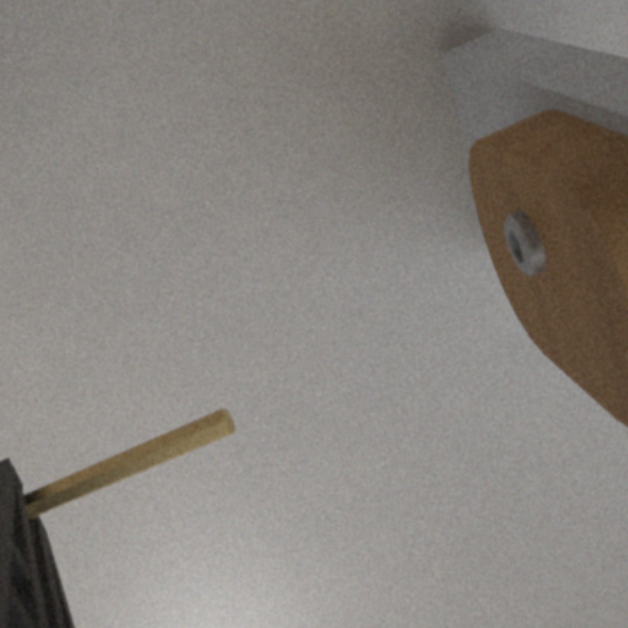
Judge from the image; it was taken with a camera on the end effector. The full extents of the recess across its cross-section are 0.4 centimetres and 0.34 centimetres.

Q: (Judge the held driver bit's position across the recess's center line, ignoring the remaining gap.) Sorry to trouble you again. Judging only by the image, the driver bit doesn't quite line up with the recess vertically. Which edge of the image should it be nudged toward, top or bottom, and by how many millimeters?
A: Top, 5.4 mm
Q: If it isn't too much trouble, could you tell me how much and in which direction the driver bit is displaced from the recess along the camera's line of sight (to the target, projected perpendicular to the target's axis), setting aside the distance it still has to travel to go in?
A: 7.7 mm toward the camera
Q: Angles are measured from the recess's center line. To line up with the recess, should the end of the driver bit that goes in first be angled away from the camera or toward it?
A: away
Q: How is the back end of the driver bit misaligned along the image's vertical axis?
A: Tilted down
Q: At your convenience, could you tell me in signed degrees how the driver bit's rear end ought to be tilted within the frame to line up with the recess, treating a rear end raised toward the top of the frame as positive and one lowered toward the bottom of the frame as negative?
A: +2°
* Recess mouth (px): (515, 247)
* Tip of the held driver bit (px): (229, 420)
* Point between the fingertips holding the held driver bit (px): (12, 500)
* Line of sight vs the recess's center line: 77 degrees
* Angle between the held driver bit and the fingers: 106 degrees
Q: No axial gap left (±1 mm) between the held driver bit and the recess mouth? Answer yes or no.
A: No
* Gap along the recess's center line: 3.32 cm
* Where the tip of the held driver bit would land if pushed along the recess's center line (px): (554, 290)
